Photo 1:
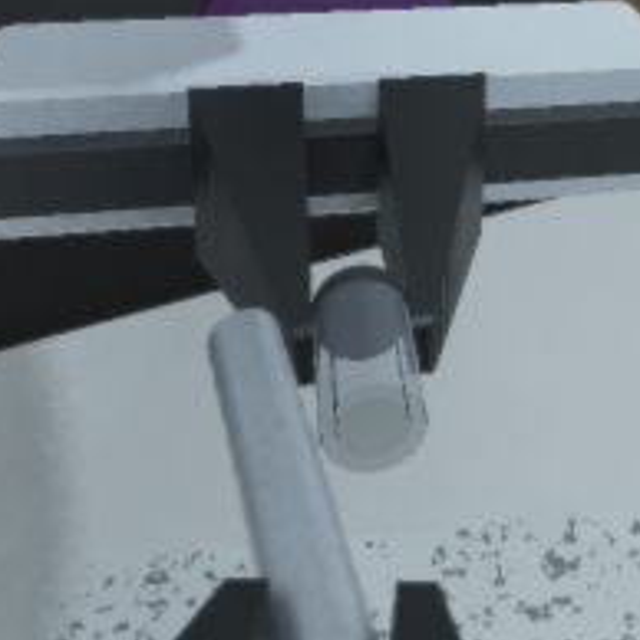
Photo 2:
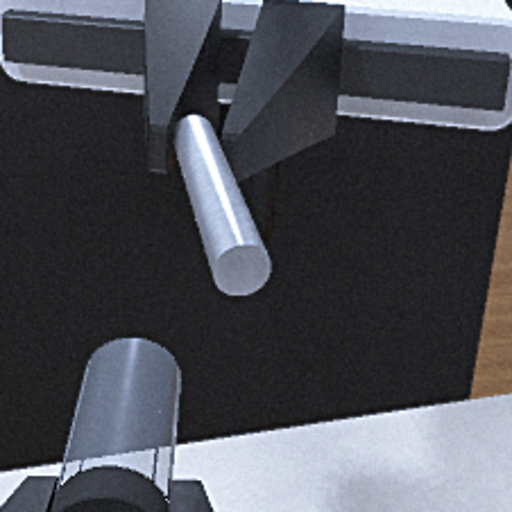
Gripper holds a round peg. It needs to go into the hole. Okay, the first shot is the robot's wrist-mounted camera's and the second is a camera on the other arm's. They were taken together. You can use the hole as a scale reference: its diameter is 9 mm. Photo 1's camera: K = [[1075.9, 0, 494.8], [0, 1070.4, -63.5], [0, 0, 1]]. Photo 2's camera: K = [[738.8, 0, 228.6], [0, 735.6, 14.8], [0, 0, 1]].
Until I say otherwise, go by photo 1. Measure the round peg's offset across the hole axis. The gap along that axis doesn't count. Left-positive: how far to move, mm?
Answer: -14 mm

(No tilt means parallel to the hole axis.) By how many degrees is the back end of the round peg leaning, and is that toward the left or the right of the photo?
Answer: 11°, toward the right.

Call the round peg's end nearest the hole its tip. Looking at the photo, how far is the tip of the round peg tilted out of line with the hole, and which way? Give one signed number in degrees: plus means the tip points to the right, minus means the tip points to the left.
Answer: -11°

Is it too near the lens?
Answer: Yes

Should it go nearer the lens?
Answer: No

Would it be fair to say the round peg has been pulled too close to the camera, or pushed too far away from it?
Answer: pulled
